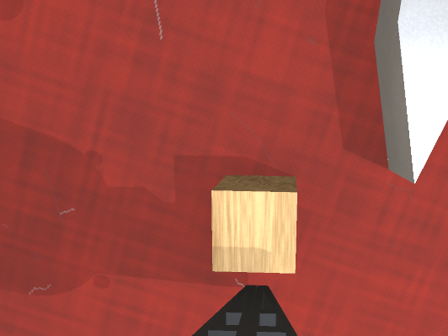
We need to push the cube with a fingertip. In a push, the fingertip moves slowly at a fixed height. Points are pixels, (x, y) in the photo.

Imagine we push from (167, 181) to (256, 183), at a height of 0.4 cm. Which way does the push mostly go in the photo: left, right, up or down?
right

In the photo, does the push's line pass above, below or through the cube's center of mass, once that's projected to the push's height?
Above it

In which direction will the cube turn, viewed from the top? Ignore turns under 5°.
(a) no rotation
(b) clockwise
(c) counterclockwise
b
